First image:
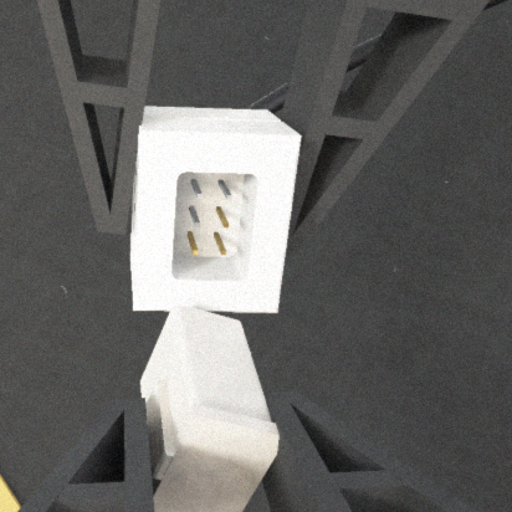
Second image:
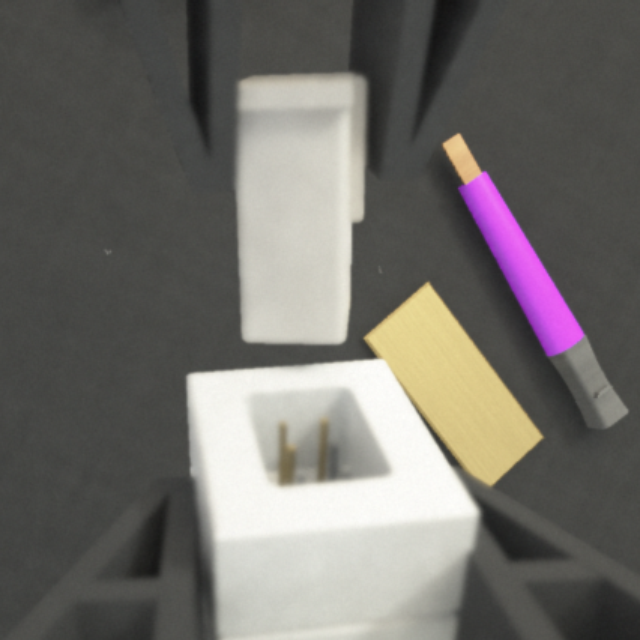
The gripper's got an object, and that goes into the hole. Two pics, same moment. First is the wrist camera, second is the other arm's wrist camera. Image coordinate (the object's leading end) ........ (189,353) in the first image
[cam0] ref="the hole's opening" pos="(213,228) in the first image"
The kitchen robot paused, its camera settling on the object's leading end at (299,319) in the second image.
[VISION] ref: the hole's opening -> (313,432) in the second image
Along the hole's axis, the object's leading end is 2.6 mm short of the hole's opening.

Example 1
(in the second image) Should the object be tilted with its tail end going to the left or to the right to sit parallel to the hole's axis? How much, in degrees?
right, 2°

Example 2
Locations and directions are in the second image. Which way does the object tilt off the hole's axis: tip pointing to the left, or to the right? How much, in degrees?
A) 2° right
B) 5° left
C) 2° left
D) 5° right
A

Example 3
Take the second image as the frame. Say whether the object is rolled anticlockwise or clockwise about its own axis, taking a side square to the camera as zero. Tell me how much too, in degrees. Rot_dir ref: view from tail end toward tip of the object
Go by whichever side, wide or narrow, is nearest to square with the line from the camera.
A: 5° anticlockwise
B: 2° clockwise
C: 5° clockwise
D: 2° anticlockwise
C

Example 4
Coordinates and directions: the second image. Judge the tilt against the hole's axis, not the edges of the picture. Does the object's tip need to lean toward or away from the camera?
It needs to lean away from the camera.

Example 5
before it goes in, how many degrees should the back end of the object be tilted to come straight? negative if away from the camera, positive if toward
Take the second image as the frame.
+6°

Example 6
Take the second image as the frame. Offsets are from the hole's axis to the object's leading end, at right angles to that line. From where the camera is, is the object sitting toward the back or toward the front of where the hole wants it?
back

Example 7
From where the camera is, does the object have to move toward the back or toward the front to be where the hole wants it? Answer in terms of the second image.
front

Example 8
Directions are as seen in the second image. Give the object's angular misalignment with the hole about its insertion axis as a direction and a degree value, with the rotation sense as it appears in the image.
clockwise 17 deg

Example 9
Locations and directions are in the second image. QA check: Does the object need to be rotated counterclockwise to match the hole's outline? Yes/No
Yes

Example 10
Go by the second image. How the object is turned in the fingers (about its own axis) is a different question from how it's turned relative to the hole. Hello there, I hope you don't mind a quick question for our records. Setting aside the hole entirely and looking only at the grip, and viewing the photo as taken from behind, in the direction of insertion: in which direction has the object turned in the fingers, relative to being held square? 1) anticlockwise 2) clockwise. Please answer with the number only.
2

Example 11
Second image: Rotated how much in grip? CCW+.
-21°

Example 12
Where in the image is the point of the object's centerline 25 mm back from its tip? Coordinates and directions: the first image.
(212,475)

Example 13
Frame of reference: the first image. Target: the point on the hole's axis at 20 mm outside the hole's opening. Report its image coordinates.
(236,282)

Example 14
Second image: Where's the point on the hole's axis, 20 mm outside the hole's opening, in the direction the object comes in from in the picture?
(322,229)

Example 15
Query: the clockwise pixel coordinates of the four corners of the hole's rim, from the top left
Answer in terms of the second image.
(241,393), (350,384), (397,477), (268,489)

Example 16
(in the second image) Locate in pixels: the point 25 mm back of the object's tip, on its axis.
(296,85)

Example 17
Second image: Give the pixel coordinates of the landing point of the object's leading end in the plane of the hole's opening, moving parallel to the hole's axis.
(298,340)

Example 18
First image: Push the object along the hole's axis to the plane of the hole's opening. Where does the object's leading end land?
(187,345)

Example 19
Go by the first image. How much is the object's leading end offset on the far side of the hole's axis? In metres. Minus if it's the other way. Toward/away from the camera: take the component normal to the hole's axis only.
0.017

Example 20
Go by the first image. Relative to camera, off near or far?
Far
